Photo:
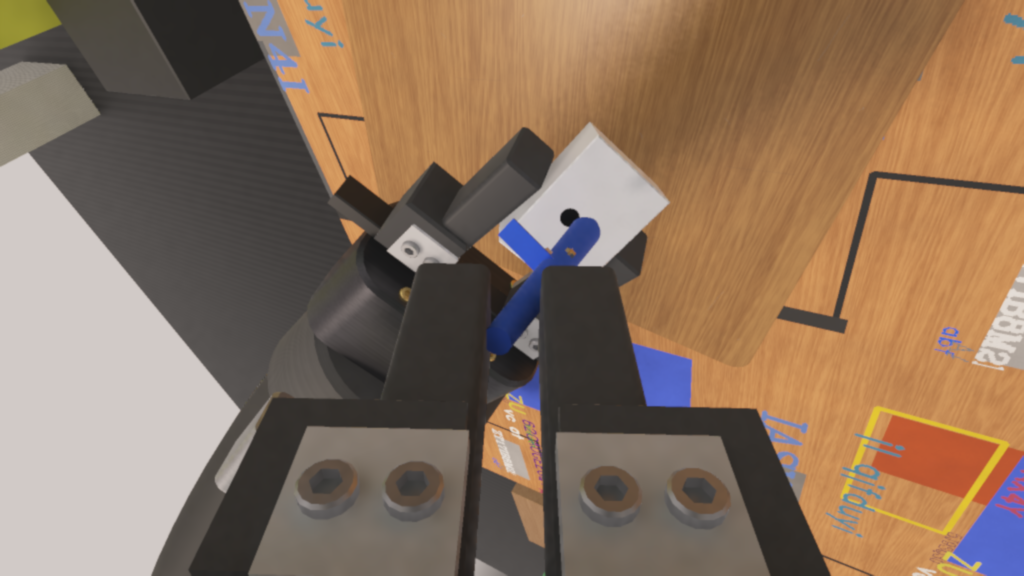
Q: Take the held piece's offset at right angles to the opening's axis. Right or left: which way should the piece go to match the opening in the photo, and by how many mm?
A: Left, 4.0 mm

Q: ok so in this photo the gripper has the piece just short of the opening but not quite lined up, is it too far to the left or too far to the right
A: too far to the right

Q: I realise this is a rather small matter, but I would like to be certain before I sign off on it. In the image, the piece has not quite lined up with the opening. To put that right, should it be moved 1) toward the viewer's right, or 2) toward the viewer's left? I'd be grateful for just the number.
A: 2

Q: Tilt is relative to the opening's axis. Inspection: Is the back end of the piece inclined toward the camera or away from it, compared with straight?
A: The back end is inclined 11° toward the camera.

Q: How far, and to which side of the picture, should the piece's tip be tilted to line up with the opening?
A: 17° to the left
